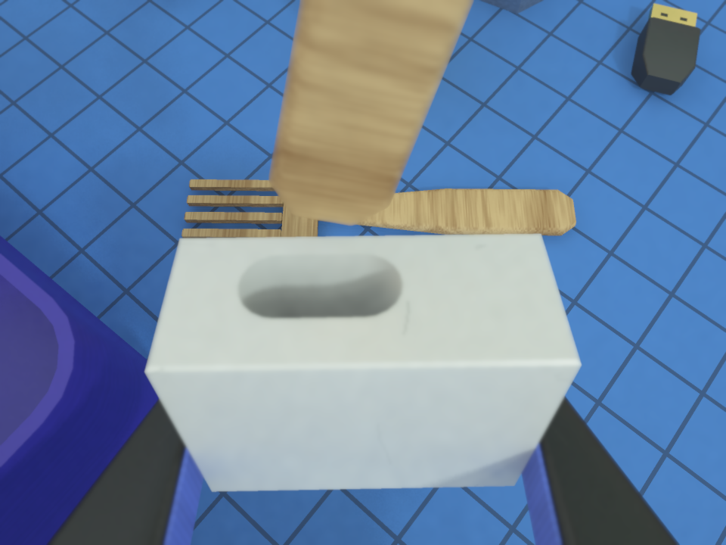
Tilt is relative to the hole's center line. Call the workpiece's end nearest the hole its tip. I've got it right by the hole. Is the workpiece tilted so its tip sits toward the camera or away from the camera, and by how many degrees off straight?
Tip away from the camera, 2.1°
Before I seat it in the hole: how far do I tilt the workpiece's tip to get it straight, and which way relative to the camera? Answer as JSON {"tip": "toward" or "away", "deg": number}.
{"tip": "toward", "deg": 2.1}
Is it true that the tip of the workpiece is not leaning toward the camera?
Yes
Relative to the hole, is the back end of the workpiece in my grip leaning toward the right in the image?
Yes
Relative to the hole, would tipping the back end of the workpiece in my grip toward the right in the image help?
No
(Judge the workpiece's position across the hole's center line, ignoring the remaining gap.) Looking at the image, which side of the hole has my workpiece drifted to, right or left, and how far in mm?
Right, 1.1 mm
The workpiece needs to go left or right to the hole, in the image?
Left
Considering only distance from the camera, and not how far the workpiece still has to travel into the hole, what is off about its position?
It is too far from the camera
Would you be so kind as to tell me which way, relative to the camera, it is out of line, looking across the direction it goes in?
Away from the camera
